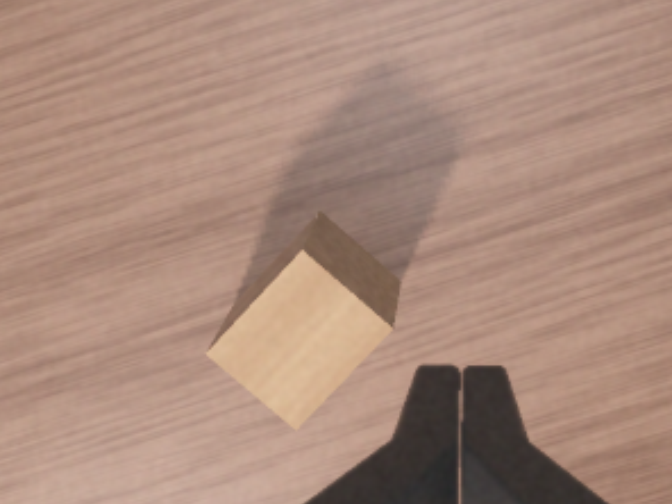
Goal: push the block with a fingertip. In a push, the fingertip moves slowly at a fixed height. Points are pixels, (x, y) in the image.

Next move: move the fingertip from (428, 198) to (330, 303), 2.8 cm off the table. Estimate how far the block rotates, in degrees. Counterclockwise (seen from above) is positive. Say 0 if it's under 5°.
0
